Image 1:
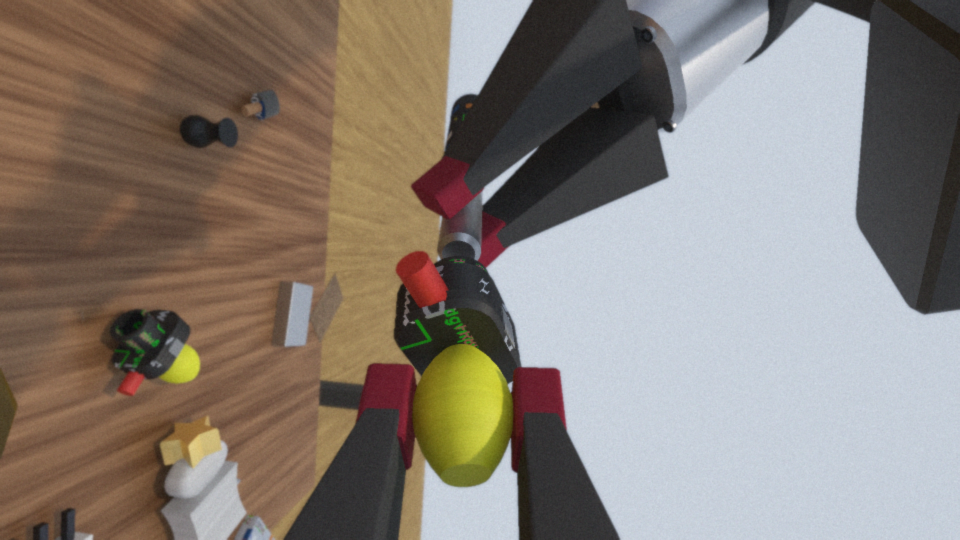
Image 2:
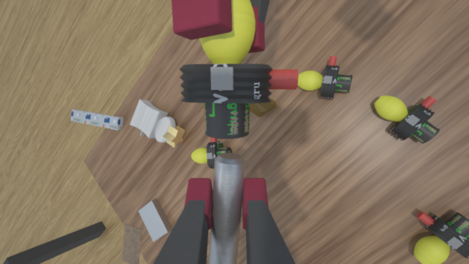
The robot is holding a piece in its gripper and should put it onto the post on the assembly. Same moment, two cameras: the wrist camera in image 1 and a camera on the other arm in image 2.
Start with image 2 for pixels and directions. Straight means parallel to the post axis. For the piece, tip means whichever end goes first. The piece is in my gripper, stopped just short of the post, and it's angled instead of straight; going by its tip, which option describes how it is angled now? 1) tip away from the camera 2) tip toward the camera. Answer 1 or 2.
1
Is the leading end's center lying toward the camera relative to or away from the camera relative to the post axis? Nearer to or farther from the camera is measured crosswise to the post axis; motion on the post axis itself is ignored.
Away
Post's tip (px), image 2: (230, 155)
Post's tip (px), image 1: (458, 254)
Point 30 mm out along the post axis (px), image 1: (452, 326)
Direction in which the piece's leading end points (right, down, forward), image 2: [0.00, 0.97, 0.23]
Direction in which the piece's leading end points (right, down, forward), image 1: [-0.07, -0.65, 0.75]
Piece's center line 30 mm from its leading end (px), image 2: (226, 60)
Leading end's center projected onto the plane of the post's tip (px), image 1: (459, 260)
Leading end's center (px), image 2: (227, 133)
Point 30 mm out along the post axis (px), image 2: (235, 84)
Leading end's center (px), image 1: (457, 280)
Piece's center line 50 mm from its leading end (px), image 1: (464, 443)
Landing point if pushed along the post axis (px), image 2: (225, 154)
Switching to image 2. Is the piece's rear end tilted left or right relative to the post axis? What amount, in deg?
Left, 4.3°
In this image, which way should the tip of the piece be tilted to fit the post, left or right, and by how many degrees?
Left, 4.3 degrees
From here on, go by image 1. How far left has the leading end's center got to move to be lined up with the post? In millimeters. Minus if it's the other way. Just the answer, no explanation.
0
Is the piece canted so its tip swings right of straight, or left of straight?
Left
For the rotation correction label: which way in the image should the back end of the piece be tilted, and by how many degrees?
Left, 5.1°
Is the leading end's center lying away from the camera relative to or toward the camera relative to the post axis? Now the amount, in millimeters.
Away, 2 mm
